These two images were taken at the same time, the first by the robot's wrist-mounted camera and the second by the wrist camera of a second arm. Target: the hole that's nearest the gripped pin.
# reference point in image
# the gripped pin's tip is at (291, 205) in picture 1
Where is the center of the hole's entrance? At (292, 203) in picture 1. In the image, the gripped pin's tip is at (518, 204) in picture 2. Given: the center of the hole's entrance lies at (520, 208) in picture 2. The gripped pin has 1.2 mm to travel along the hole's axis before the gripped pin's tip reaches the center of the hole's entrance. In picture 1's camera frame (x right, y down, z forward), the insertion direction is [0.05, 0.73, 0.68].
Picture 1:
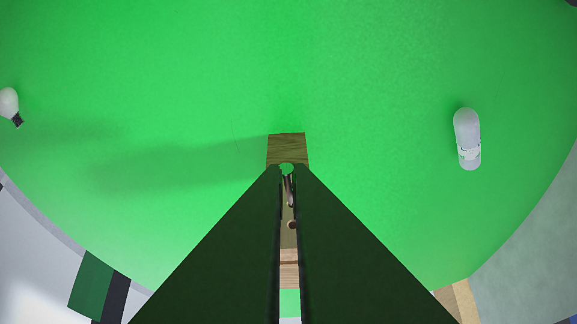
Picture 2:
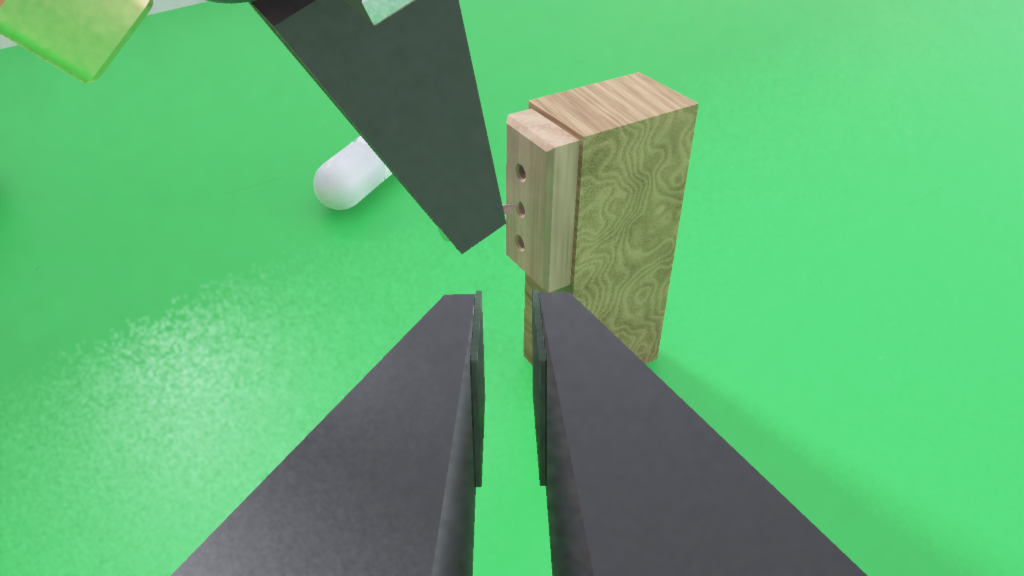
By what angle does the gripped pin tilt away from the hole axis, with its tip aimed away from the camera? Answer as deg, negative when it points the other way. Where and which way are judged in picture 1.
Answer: 1
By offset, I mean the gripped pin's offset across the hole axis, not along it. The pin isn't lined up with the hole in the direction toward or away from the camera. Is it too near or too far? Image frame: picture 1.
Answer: Too near
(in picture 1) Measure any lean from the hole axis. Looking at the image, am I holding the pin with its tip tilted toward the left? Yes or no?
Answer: No
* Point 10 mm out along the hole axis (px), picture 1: (291, 192)
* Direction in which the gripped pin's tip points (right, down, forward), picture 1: [0.10, 0.72, 0.69]
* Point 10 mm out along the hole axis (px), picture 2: (495, 217)
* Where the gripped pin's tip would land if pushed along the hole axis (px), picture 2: (521, 203)
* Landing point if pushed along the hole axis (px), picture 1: (291, 206)
